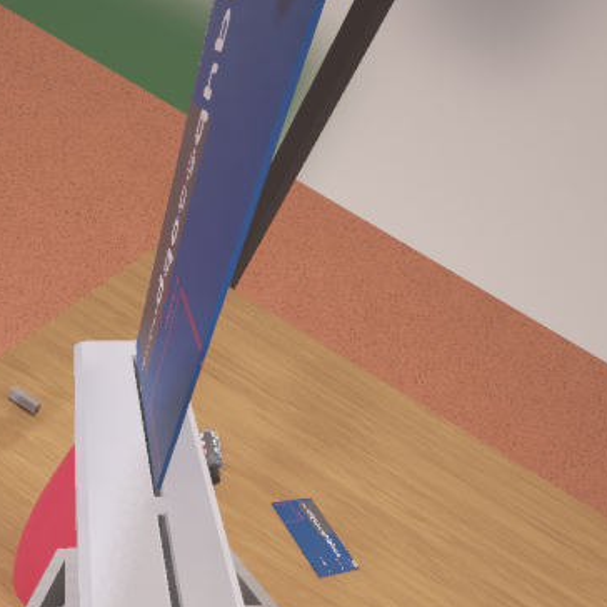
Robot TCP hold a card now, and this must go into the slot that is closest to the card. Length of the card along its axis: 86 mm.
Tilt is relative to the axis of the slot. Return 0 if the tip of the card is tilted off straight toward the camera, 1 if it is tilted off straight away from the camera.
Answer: 0

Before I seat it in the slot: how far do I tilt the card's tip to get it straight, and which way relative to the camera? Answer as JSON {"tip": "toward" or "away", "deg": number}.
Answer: {"tip": "away", "deg": 4}

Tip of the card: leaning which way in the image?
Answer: Left

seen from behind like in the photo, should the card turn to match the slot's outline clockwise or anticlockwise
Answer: anticlockwise

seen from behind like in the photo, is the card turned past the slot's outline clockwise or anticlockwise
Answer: clockwise

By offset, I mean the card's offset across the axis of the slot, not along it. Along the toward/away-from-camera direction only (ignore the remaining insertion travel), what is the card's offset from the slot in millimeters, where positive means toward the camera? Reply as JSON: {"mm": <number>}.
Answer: {"mm": 9.2}

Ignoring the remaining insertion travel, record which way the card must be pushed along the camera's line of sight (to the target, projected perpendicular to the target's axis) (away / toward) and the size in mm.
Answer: Away, 9.2 mm

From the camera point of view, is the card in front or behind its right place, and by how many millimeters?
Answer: In front, 9.2 mm
